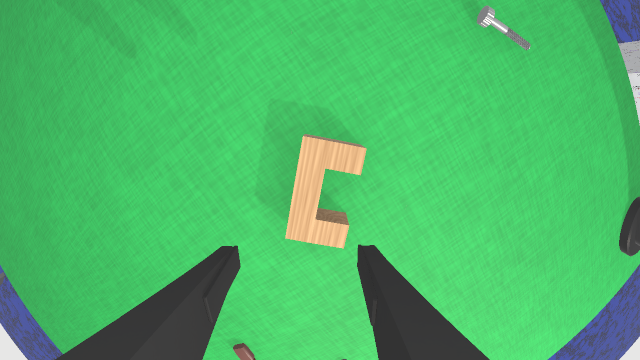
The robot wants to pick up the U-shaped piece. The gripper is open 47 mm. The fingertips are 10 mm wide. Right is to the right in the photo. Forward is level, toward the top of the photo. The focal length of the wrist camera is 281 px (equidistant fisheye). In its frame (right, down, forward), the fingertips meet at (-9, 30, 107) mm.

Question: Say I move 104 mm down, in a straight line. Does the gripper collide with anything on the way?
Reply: No.

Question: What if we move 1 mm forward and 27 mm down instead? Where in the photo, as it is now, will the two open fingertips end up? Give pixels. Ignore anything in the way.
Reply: (253, 228) and (350, 227)

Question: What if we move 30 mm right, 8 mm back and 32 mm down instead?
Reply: (315, 242) and (405, 238)

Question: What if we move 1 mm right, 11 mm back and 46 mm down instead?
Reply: (263, 235) and (347, 234)

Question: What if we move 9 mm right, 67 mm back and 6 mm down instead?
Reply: (275, 358) and (363, 357)
